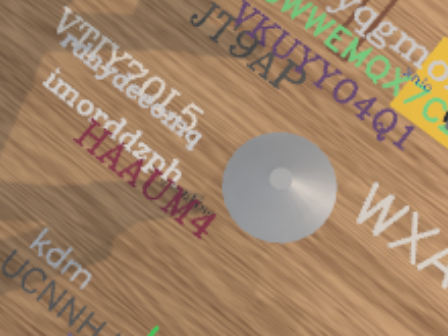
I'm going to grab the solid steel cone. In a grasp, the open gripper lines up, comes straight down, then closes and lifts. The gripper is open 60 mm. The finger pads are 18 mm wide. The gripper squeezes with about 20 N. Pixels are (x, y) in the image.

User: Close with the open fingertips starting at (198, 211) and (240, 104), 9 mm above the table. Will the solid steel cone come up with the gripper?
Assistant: No
